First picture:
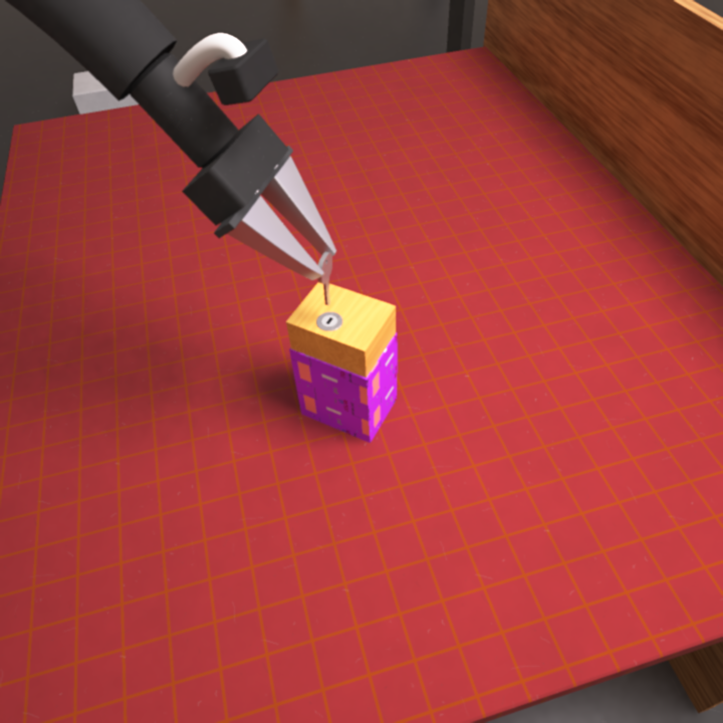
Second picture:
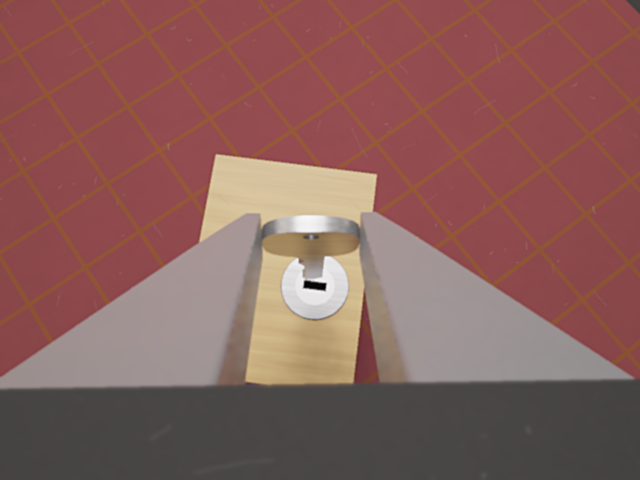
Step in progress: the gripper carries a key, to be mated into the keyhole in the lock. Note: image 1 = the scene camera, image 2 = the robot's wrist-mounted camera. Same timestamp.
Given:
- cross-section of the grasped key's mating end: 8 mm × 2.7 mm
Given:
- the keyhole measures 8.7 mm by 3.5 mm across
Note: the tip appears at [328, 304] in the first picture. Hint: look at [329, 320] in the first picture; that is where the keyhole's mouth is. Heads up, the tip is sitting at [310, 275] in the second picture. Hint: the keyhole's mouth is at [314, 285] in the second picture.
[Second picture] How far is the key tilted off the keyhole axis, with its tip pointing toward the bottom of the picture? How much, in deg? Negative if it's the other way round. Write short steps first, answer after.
Tip at [310, 275]
50 mm back along its center line: [311, 230]
If it were straight, that would be at [308, 234]
The difference has a component of 4.2 px toward the top of the picture
At about 3.95 px/mm, that's 4.2 / 3.95 = 1.1 mm
Its back end leans asin(1.1 / 50) = 1° that way, so its tip points toward the bottom of the picture
=> +1
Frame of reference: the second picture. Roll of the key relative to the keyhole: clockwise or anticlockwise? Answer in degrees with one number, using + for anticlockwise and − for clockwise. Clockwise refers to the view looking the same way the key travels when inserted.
+8
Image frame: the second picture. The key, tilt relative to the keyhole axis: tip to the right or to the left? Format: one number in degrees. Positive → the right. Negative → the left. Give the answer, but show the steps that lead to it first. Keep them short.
Tip at [310, 275]
50 mm back along its center line: [311, 230]
If it were straight, that would be at [308, 234]
The difference has a component of 2.4 px to the right
At about 4.1 px/mm, that's 2.4 / 4.1 = 0.6 mm
Its back end leans asin(0.6 / 50) = 1° that way, so its tip points to the left
=> -1
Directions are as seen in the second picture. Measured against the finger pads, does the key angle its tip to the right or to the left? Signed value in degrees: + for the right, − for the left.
0
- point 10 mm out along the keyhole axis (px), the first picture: [328, 313]
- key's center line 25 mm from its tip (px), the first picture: [326, 284]
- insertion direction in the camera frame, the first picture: [0.04, 0.64, 0.76]
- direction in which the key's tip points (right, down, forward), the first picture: [0.02, 0.63, 0.78]
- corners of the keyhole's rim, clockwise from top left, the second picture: [303, 279], [327, 282], [326, 292], [302, 288]
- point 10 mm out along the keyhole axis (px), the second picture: [314, 280]
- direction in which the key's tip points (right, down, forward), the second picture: [-0.02, 0.28, 0.96]
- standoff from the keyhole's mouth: 19.4 mm
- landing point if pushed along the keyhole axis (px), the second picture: [310, 286]
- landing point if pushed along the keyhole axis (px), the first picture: [330, 319]
